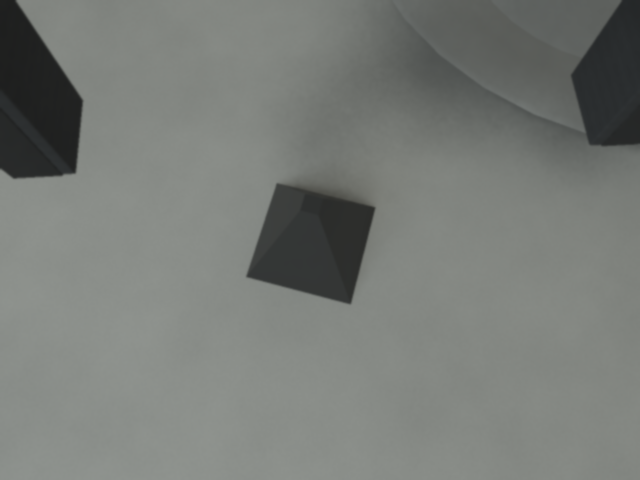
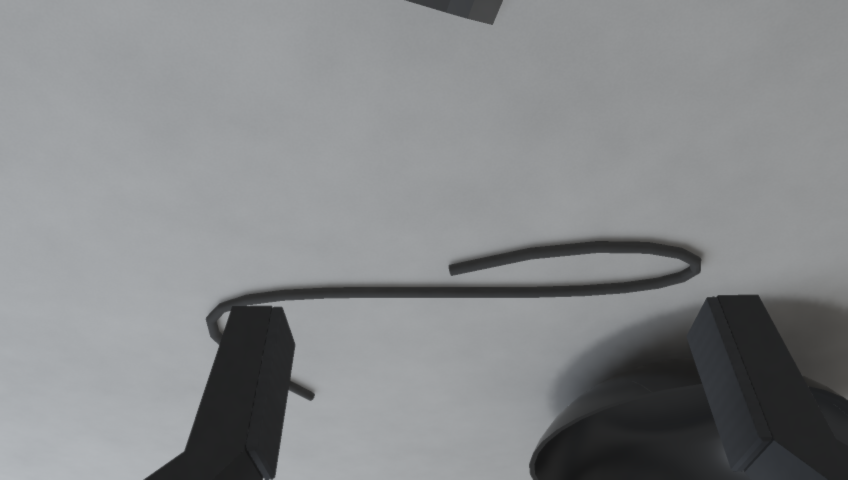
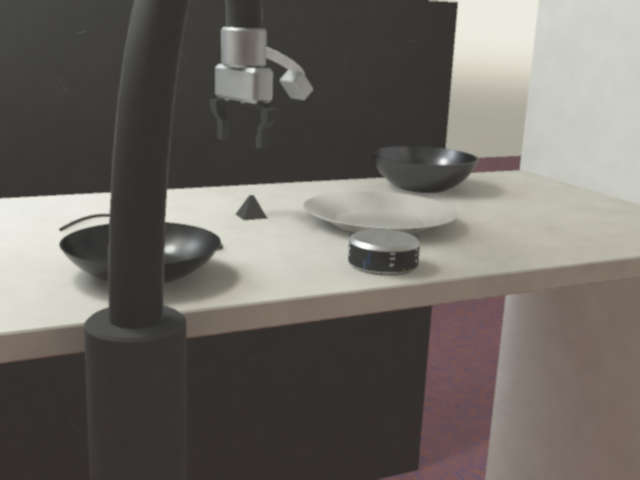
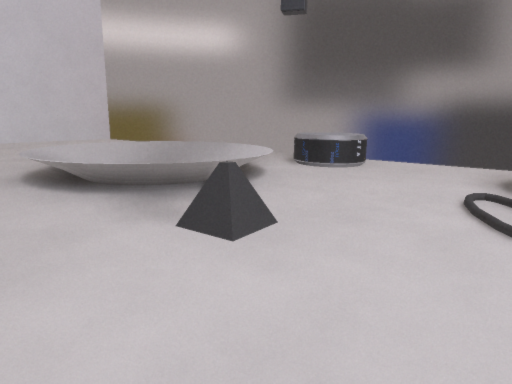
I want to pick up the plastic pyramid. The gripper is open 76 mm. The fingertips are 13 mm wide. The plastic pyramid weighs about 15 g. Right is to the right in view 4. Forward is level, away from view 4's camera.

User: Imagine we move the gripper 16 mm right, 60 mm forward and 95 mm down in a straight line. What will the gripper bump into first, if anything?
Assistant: Nothing
